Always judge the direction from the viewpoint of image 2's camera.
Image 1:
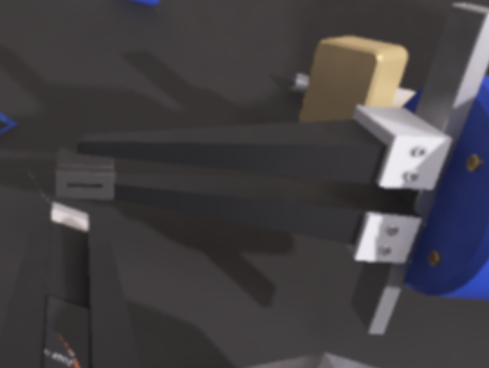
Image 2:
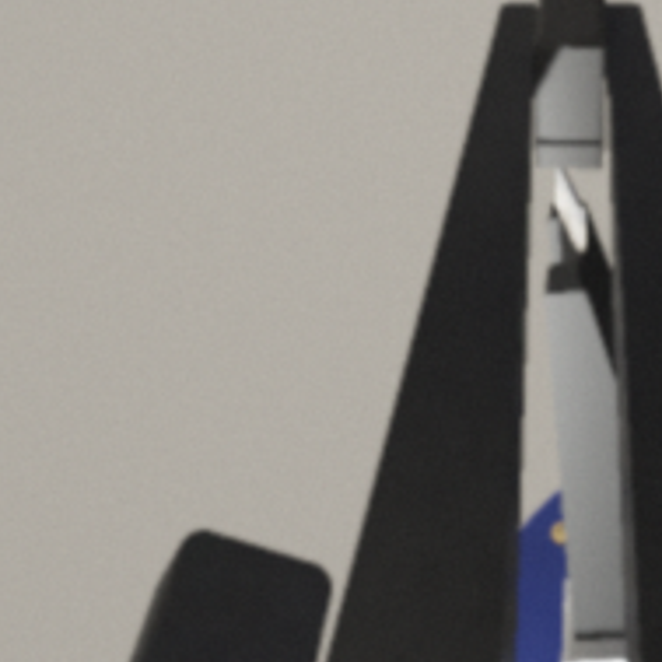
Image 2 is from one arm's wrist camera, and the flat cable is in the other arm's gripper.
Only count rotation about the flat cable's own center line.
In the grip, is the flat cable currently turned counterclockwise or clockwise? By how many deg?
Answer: Counterclockwise, 20.6 degrees
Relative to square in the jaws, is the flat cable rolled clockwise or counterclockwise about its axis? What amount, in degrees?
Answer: Counterclockwise, 20.6 degrees
